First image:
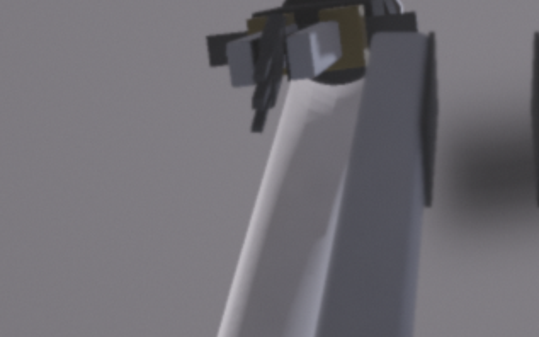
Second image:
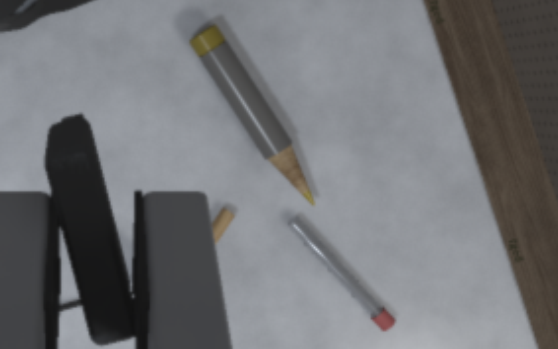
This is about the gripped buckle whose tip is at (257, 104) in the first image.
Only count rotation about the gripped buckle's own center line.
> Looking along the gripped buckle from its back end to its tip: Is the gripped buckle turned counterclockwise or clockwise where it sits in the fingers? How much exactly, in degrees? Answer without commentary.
Counterclockwise, 13.8°
